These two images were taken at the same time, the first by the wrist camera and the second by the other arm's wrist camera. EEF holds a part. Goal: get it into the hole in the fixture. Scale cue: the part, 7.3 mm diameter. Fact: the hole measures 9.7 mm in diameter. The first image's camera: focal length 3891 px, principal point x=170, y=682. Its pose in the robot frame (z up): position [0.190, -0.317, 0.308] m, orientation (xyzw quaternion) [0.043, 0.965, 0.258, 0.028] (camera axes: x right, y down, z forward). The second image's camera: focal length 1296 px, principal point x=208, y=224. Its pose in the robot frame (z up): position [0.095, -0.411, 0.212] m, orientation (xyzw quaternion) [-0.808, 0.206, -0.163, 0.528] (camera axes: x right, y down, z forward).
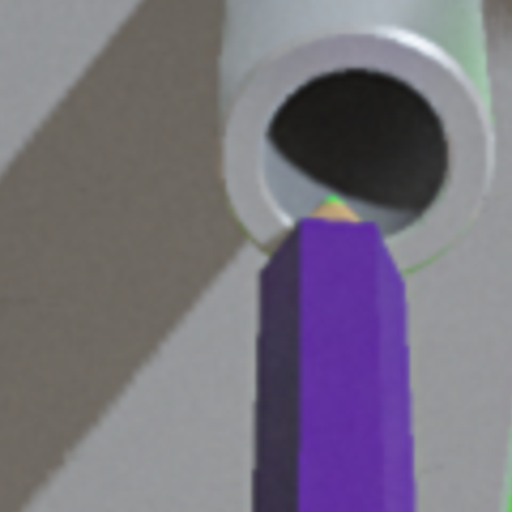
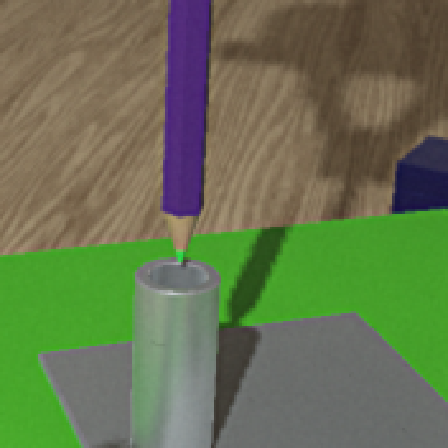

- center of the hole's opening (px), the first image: x=354, y=159
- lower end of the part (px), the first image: x=331, y=203
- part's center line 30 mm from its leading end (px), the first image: x=333, y=463
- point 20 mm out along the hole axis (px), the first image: x=358, y=320
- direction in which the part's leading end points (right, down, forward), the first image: [0.03, -0.50, 0.87]
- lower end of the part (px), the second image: x=180, y=261
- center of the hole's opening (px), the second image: x=178, y=274
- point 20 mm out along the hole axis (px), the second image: x=182, y=163
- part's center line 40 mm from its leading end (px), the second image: x=190, y=31
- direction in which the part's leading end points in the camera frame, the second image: [-0.05, 0.92, 0.39]
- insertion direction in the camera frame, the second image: [-0.05, 0.92, 0.39]
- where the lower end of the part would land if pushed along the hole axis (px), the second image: x=180, y=269
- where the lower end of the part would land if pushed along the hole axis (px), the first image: x=331, y=192
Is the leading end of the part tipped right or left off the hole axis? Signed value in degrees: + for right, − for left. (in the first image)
0
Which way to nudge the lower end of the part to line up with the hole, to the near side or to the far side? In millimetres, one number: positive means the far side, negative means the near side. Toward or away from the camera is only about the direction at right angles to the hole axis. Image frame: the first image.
-2
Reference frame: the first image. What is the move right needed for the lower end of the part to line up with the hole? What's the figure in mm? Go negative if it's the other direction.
1
